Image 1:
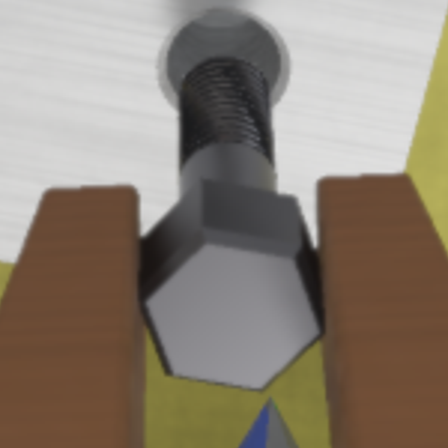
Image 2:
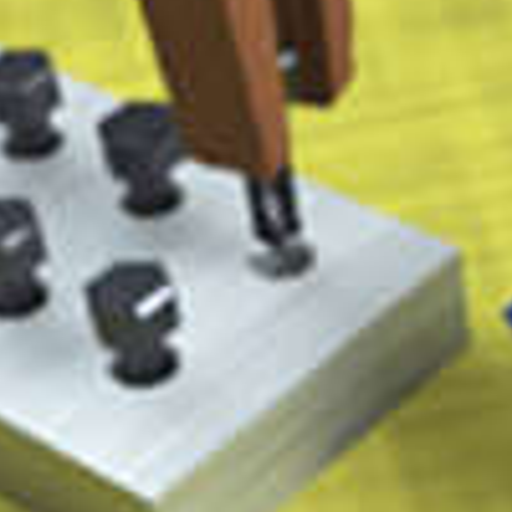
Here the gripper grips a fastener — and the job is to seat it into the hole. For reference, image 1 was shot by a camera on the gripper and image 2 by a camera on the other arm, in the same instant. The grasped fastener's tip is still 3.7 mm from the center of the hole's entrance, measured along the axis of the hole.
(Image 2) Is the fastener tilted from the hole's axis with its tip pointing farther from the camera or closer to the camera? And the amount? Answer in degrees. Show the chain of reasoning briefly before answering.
If it were straight, the fastener would be seen about 53° from end-on
It's seen about 53° from end-on
Its back end leans 53 - 53 = 0°
Final answer: 0°
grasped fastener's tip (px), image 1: (224, 94)
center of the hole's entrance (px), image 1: (223, 68)
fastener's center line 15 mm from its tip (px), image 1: (229, 217)
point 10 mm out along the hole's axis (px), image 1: (226, 144)
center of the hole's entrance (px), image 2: (282, 257)
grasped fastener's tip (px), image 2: (278, 233)
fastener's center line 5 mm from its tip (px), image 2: (272, 199)
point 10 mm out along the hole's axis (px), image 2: (271, 189)
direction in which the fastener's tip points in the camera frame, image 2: [0.11, 0.75, 0.66]
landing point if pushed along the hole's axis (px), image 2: (282, 257)
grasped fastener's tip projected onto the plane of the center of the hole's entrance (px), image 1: (223, 68)
